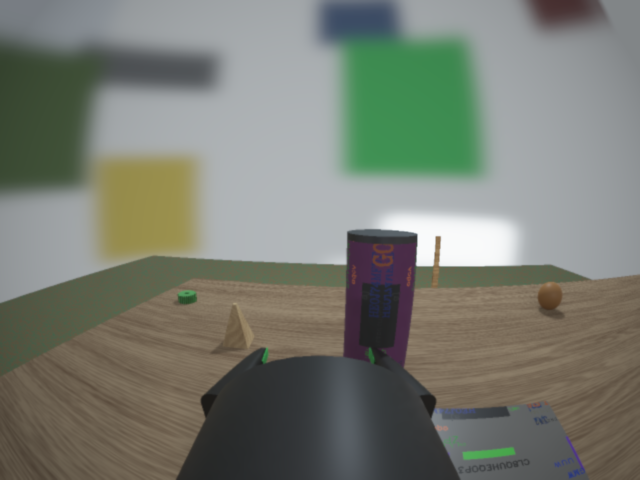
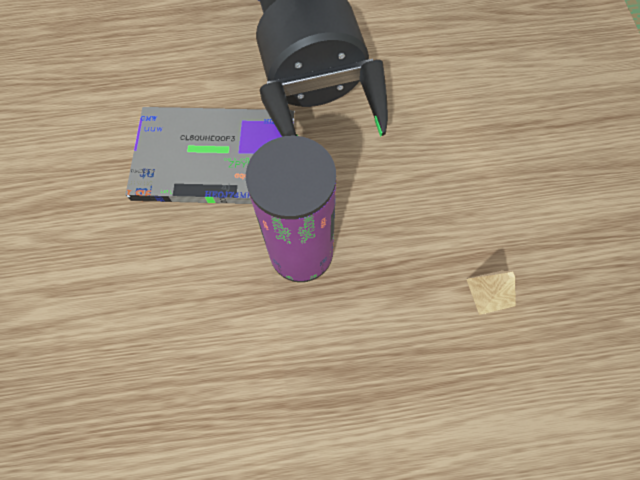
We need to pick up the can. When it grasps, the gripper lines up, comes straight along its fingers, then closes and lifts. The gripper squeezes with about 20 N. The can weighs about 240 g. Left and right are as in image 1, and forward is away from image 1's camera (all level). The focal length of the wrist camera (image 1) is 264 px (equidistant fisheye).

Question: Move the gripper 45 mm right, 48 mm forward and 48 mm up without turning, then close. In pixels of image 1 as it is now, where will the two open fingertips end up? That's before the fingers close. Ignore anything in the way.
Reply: (339, 259) and (419, 258)

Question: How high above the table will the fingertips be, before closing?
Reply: 115 mm

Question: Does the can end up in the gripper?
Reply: Yes.

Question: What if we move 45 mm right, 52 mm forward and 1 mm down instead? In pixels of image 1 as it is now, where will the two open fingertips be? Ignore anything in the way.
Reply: (337, 318) and (412, 316)

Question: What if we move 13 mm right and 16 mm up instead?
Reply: (288, 329) and (392, 327)
